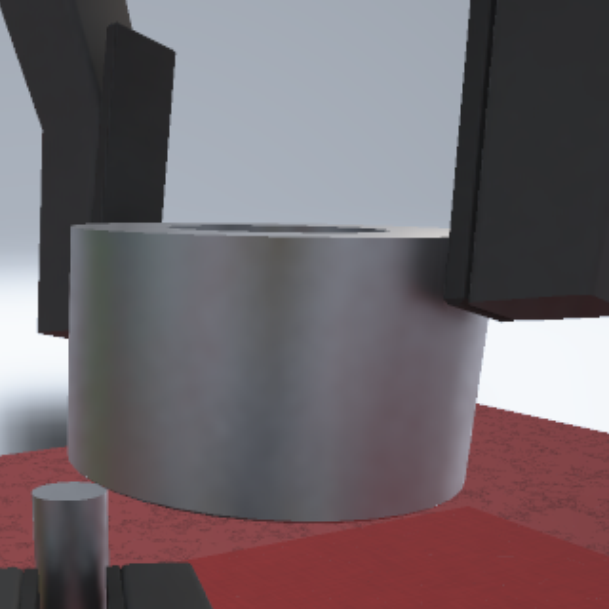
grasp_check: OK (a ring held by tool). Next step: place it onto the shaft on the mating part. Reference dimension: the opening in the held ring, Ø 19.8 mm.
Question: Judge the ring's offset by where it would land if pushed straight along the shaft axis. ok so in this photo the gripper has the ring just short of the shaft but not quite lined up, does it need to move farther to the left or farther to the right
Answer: farther to the left

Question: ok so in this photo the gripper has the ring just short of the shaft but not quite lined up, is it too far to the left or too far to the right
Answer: too far to the right

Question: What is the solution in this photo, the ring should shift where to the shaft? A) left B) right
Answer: A

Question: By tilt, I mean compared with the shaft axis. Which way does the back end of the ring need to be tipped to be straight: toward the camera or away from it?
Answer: The back end needs to be tipped away from the camera.

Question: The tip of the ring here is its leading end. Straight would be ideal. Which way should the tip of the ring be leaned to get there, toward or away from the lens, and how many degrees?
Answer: Toward the lens, 3.4°

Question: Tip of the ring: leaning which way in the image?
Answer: Left

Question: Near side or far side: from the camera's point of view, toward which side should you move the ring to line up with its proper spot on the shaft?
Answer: Far side
